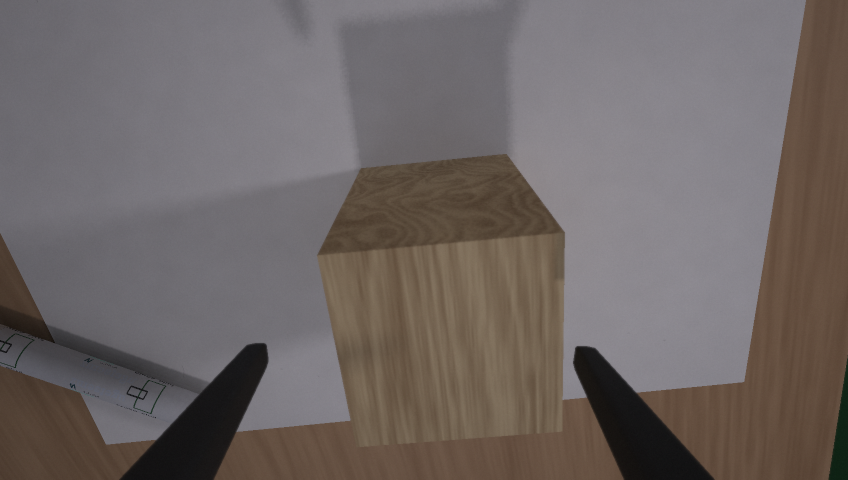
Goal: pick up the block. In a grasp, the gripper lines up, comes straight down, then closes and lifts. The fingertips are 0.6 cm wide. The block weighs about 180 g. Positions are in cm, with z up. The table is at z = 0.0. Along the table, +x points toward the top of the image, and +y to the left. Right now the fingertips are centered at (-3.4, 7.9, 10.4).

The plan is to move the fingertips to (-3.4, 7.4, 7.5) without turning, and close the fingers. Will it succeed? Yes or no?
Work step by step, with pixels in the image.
Open fingertips: (320, 289) and (563, 291)
Their height above the table: 7.5 cm
Way in: clear.
The fingers overlap it by 1.0 cm from their tips.
Width at the pads: 5.9 cm
Once gripped, the pads press on it about 5° from head-on.
Weight: about 180 g
Center of mass: (443, 276), 1.2 cm horizontally from the middle of where it's gripped
The pads can hold that.
Answer: Yes

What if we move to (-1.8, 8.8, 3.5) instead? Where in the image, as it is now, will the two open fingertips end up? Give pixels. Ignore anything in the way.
(298, 188) and (494, 190)

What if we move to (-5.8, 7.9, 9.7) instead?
(287, 415) and (554, 418)

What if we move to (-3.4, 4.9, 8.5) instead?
(410, 306) and (670, 309)

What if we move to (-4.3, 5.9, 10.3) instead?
(366, 382) and (661, 385)
